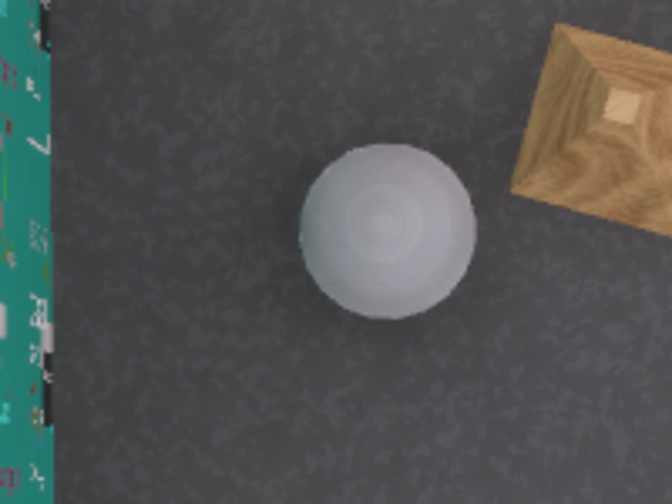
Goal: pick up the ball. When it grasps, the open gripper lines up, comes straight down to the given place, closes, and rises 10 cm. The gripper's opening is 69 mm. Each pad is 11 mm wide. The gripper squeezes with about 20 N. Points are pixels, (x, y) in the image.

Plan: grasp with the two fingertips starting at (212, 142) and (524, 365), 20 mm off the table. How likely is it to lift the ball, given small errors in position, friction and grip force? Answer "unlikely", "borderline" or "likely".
borderline
